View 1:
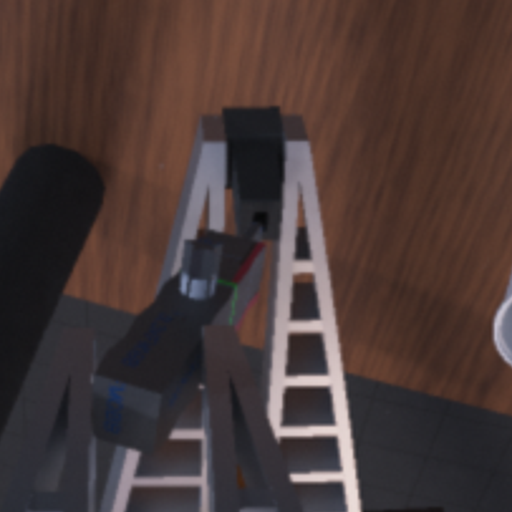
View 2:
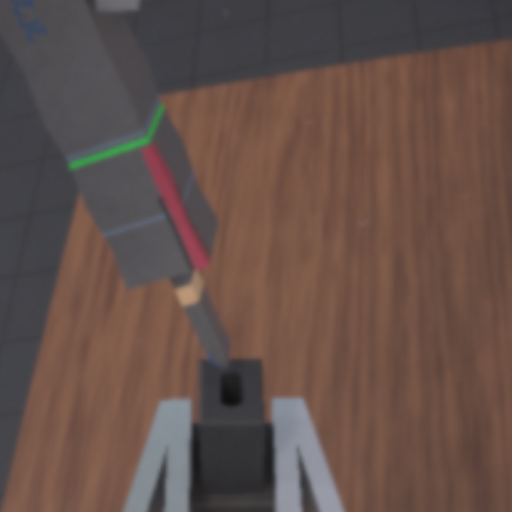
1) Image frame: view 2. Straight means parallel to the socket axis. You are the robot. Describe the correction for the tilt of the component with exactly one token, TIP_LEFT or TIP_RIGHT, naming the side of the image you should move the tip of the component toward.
TIP_LEFT
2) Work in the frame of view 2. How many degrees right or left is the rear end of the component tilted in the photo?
20.7° left.
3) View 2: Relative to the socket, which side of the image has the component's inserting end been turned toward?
Right
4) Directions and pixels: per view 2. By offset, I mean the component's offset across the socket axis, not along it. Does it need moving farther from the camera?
No.
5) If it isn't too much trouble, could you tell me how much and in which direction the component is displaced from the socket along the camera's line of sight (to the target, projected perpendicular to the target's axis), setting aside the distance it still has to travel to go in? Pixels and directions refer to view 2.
1.3 mm away from the camera
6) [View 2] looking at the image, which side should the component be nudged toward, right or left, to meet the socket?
right
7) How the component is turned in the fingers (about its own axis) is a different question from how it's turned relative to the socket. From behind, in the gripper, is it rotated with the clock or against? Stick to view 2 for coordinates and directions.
with
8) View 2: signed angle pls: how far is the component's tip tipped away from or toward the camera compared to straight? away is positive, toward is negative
-19.8°
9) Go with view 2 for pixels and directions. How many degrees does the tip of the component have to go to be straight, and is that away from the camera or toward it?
19.8°, away from the camera
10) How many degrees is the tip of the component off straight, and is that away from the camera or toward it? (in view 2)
19.8°, toward the camera
